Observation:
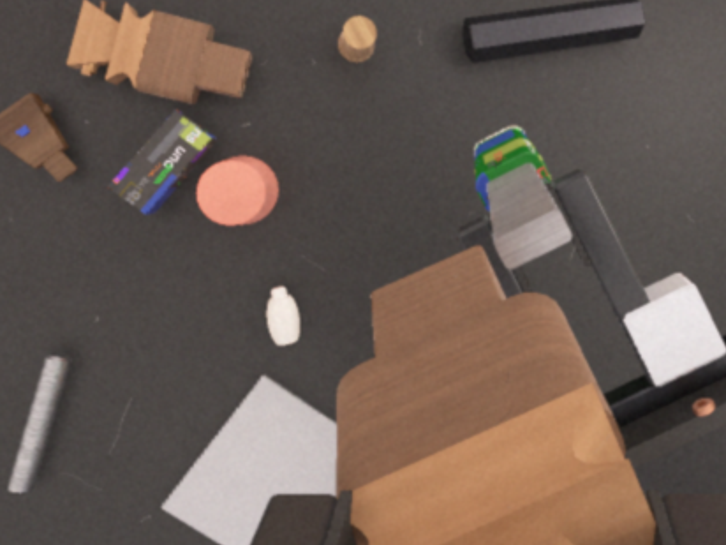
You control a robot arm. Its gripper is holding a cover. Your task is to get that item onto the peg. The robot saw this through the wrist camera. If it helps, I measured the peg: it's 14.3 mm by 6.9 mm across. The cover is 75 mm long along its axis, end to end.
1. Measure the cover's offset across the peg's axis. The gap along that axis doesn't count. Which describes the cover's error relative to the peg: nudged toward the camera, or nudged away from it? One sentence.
It's nudged away from the camera.

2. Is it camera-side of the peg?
No.

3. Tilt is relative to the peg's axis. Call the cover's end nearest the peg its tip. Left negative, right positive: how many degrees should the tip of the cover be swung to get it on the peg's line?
8.3°

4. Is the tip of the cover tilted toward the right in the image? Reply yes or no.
no

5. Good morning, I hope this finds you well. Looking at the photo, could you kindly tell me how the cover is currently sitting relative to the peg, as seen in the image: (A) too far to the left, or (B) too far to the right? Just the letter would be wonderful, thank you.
A

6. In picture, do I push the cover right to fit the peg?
Yes

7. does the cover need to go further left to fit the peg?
no

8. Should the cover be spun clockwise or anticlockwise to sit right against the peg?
anticlockwise

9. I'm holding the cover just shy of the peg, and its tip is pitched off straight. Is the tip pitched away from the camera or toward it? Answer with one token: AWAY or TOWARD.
TOWARD
